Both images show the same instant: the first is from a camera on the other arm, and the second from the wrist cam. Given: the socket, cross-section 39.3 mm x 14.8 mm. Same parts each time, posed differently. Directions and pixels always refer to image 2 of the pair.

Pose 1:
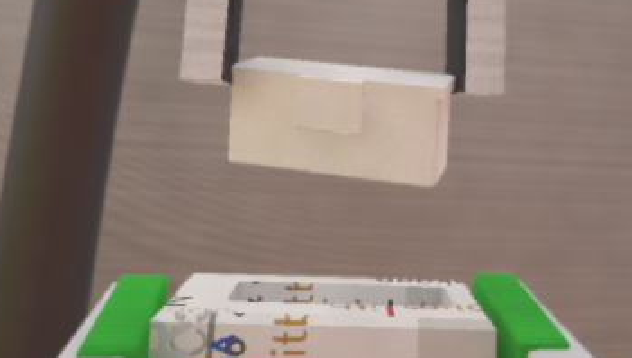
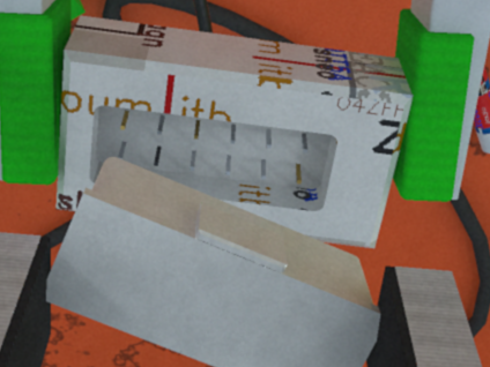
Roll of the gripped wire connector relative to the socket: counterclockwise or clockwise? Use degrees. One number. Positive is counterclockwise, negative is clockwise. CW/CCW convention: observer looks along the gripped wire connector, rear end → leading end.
-16

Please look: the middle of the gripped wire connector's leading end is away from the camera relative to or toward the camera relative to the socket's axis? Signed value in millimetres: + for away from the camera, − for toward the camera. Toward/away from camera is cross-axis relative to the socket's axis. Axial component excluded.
2

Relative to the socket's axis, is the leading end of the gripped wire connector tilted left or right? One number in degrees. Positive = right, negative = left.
0

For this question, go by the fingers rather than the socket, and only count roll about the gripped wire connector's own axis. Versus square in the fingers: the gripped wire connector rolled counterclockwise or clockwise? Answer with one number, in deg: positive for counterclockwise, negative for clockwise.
-18

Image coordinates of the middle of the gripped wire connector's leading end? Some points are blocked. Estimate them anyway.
[217, 250]

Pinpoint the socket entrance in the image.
[211, 159]

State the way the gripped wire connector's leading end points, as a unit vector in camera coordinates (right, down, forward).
[0.00, -0.27, 0.96]

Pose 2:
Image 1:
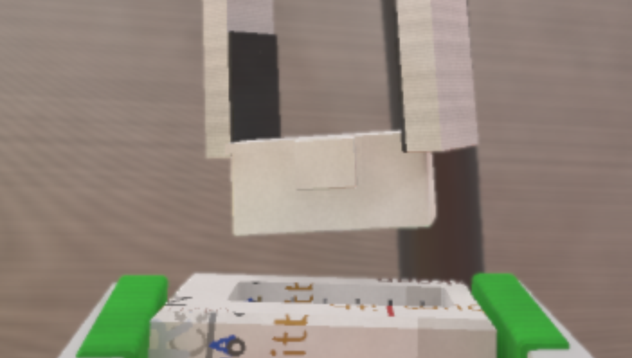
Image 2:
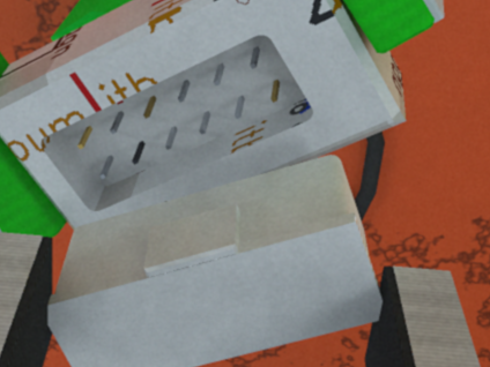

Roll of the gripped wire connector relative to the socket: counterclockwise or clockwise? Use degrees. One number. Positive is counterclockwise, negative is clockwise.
-11

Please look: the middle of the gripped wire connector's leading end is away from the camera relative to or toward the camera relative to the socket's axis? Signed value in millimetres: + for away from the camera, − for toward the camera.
8

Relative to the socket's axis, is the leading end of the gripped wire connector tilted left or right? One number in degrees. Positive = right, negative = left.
-5

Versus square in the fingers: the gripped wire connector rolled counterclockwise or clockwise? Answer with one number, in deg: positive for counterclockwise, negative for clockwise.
24

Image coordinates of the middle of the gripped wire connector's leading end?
[218, 232]

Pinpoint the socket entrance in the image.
[172, 129]

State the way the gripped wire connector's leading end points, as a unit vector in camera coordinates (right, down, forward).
[0.02, -0.46, 0.89]

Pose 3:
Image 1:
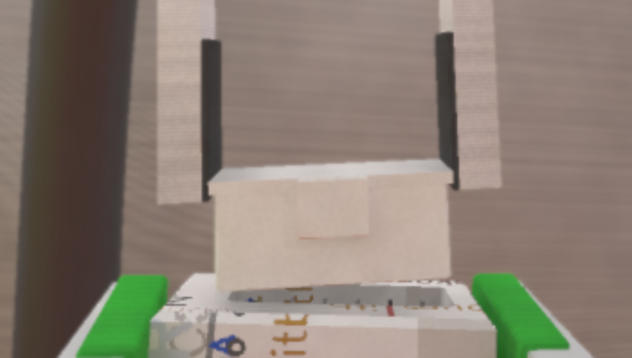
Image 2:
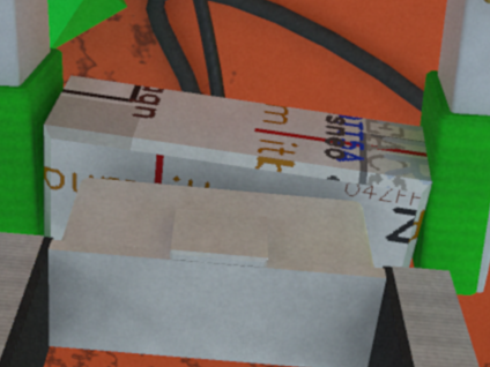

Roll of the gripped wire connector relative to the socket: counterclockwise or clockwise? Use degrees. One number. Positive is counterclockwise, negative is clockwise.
1

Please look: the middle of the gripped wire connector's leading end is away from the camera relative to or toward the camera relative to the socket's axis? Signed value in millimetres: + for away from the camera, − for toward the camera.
-6

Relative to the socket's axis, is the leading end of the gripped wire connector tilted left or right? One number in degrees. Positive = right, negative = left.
-4

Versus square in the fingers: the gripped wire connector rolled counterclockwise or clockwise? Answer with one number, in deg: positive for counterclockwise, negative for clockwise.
0

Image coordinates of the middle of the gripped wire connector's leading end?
[218, 232]

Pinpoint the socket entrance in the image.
[207, 241]

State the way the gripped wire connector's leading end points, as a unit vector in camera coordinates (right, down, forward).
[0.02, -0.46, 0.89]

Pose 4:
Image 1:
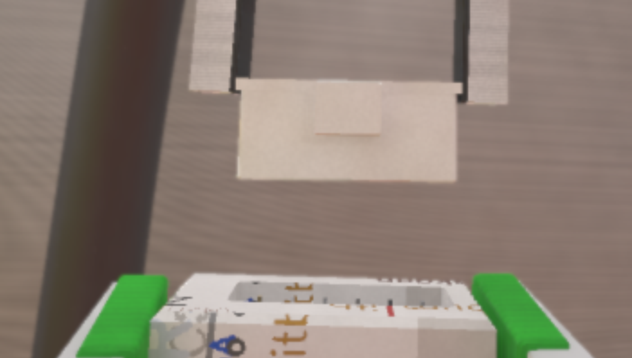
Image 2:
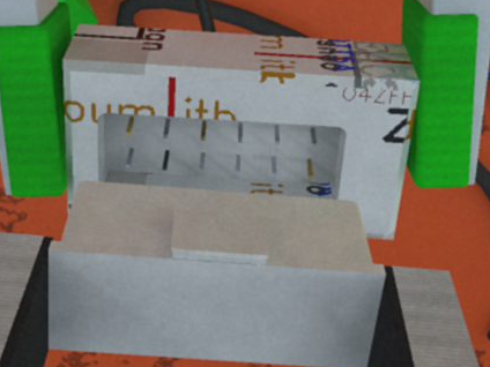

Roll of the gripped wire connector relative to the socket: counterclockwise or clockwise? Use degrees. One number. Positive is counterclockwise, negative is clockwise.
-2

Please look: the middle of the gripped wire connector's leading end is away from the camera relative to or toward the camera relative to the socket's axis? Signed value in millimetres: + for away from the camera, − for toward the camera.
0

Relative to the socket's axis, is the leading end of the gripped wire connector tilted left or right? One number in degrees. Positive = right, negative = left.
-1

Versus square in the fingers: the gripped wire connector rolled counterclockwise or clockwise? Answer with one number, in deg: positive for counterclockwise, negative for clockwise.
0

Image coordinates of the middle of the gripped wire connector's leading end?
[215, 234]

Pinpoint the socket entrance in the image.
[220, 160]

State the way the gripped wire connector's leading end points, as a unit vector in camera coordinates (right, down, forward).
[-0.01, -0.44, 0.90]
